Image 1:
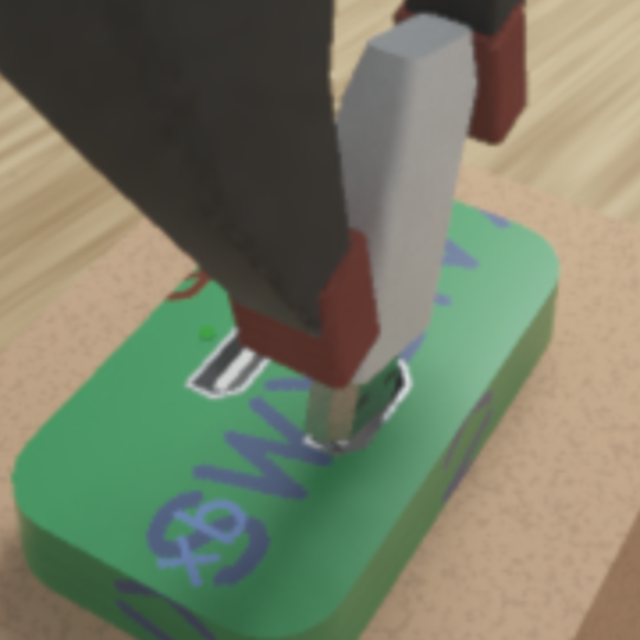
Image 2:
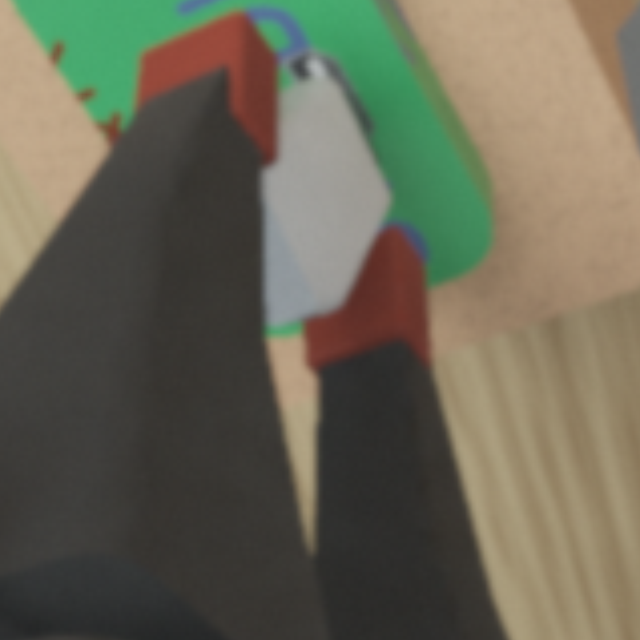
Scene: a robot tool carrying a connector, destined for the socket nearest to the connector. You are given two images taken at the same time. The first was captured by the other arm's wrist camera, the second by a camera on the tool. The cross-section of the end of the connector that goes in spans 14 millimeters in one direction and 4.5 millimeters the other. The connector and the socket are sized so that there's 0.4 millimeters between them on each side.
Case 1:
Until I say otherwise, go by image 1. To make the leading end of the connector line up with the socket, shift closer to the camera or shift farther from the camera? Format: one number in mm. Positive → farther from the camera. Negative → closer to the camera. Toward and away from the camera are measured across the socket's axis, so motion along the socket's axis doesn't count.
+3.0
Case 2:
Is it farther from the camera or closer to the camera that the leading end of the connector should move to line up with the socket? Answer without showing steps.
Farther
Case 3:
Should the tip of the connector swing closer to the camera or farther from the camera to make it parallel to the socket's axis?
Farther
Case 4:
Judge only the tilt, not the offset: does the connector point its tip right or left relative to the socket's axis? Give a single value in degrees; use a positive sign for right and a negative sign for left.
-8
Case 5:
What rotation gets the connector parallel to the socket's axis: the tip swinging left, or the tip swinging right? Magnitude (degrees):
8 degrees right
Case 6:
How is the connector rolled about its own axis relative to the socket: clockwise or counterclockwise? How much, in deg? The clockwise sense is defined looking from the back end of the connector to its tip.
0 degrees
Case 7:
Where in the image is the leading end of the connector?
(352, 413)
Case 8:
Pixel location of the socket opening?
(364, 405)
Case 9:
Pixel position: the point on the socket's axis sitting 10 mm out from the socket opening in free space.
(365, 341)
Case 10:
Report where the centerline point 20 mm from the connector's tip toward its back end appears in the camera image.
(381, 251)
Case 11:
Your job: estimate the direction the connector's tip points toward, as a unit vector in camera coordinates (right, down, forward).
[-0.15, 0.94, 0.32]
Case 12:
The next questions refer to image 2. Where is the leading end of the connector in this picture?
(347, 130)
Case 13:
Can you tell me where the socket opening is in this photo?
(333, 101)
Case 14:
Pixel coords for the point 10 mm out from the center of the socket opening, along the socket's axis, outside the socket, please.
(328, 144)
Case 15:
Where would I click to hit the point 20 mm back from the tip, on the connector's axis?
(314, 180)
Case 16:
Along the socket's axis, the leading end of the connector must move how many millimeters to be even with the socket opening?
2.1 mm
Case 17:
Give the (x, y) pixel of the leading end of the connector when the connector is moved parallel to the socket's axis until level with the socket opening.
(348, 121)
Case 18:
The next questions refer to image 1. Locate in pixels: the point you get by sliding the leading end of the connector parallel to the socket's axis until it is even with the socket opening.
(352, 426)
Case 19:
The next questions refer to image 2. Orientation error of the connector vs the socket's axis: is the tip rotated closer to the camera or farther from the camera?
Farther
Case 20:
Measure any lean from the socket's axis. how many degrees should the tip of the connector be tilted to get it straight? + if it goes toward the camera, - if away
+14°
